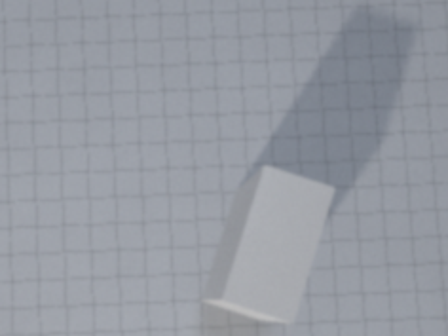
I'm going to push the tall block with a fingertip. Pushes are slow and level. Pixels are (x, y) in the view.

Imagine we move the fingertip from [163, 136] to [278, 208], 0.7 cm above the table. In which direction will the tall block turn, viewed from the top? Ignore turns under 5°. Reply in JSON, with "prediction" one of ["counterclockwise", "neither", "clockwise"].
{"prediction": "clockwise"}
